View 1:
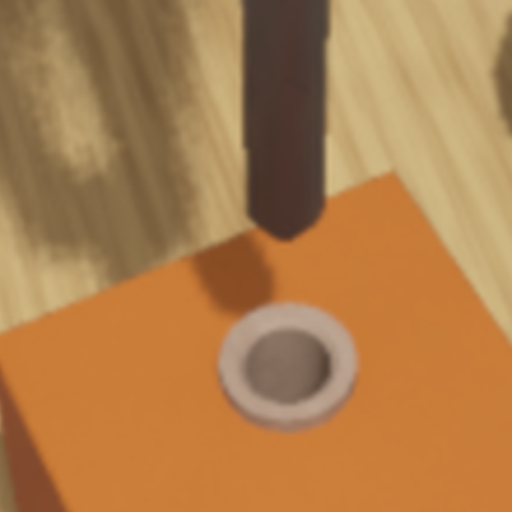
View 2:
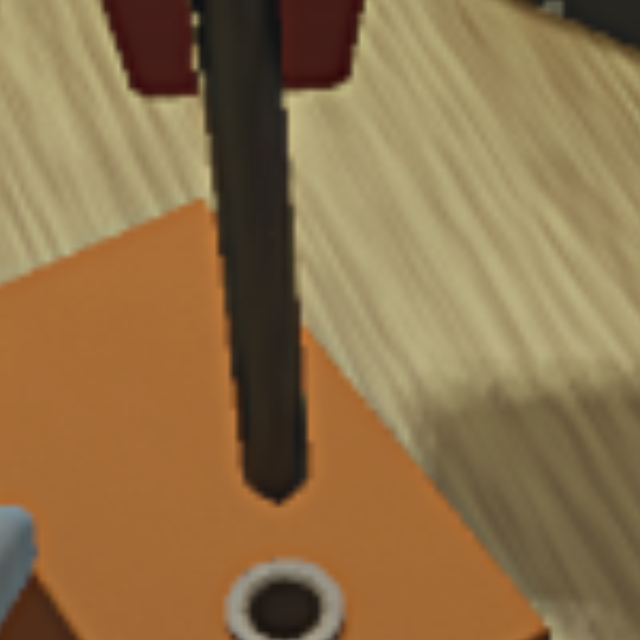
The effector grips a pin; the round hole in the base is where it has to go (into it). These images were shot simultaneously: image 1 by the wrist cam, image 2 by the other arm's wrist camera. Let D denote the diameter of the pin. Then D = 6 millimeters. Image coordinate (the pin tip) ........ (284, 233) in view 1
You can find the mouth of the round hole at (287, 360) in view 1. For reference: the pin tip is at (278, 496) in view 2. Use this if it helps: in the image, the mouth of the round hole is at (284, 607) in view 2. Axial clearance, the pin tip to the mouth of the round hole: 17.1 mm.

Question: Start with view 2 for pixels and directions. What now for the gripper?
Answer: It's lined up and straight, so slide it straight in.
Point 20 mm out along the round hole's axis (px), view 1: (283, 208)
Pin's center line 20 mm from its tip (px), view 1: (285, 57)
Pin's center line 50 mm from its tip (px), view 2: (242, 78)
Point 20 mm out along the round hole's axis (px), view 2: (277, 477)
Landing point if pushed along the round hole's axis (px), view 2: (284, 606)
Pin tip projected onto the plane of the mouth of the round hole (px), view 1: (287, 361)
